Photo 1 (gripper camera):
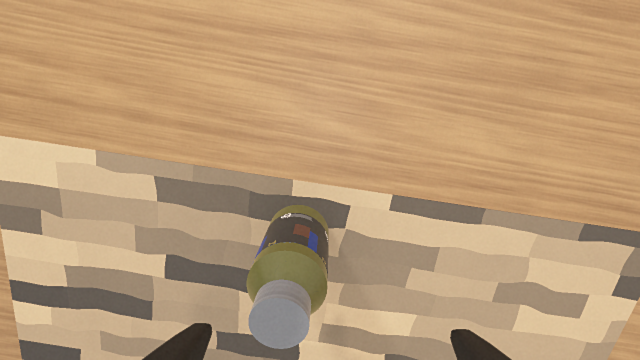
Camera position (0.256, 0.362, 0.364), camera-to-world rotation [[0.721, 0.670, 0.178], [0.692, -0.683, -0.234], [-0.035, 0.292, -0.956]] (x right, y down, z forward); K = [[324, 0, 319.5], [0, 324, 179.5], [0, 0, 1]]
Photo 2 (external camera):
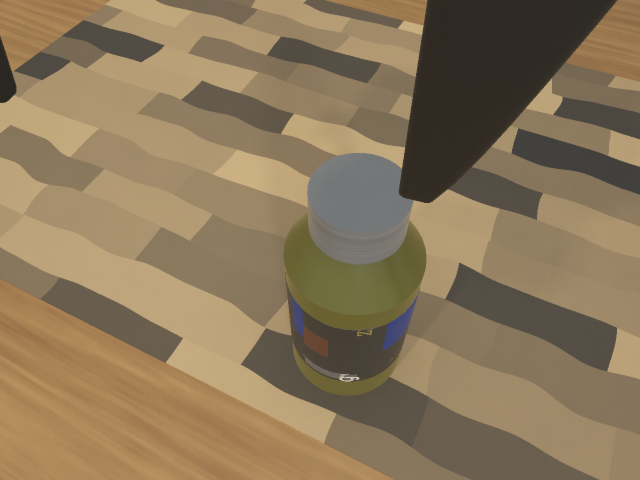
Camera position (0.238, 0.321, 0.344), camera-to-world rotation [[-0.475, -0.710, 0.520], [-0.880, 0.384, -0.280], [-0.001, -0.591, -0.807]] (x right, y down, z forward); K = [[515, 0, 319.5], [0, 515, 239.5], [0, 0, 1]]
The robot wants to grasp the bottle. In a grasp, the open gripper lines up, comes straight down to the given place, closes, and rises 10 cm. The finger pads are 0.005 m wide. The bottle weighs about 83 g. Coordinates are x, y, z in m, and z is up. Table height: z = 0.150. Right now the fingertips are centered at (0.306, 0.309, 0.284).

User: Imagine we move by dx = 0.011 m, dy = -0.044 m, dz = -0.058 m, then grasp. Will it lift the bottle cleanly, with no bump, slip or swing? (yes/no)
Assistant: yes

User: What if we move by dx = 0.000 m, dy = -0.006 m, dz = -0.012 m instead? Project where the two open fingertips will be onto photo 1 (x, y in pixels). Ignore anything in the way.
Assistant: (213, 313) and (423, 318)

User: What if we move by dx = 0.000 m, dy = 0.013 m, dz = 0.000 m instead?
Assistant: (238, 304) and (485, 309)

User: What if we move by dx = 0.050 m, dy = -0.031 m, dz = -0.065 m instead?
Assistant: (290, 327) and (423, 330)
